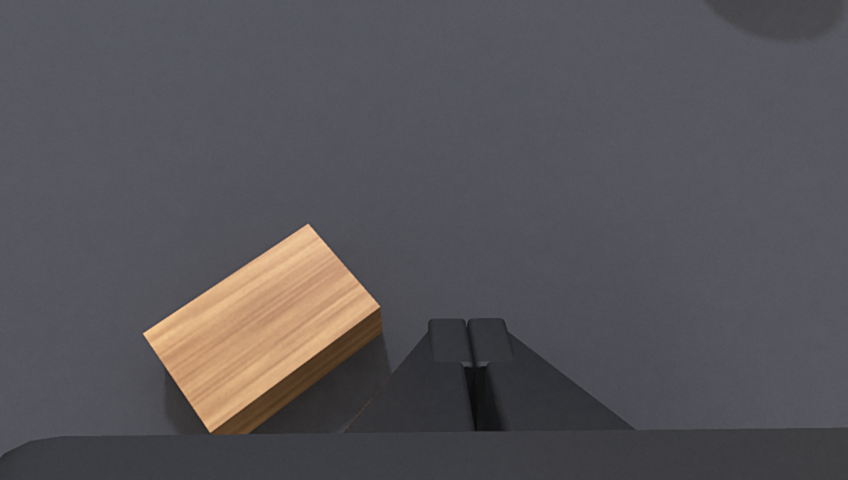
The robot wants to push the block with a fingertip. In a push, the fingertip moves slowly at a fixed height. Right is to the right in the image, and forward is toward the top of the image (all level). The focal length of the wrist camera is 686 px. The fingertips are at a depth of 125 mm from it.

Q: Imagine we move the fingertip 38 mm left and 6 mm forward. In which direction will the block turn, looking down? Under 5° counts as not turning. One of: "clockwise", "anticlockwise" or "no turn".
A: anticlockwise

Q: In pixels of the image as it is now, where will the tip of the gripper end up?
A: (258, 326)

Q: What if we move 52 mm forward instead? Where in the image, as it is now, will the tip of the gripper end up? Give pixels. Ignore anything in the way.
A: (458, 132)
